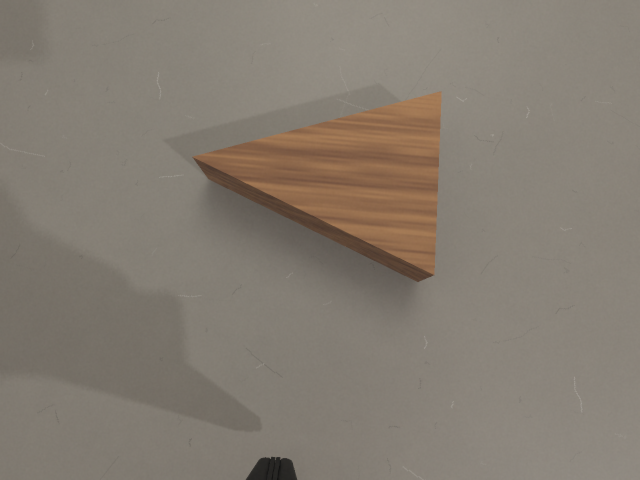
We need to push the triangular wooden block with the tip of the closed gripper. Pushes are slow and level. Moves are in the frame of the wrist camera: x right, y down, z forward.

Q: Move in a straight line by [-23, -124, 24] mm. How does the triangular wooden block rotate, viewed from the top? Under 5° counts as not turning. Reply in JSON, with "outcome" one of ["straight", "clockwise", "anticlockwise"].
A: {"outcome": "clockwise"}

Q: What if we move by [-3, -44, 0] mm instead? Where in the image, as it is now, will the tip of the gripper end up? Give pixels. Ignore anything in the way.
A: [267, 315]

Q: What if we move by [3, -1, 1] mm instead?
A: [287, 456]
